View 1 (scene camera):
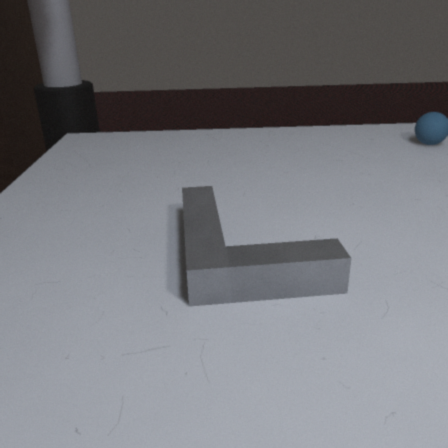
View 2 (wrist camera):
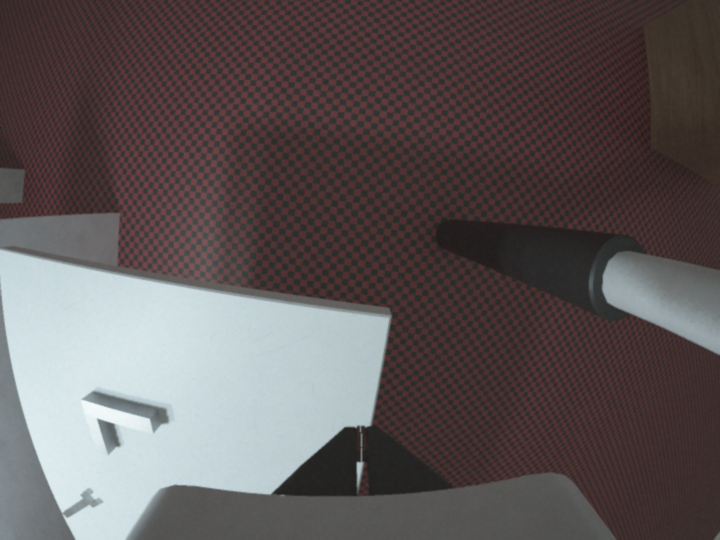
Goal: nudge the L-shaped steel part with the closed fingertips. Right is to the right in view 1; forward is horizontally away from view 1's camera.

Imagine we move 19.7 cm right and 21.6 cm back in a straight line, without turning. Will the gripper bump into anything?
No.
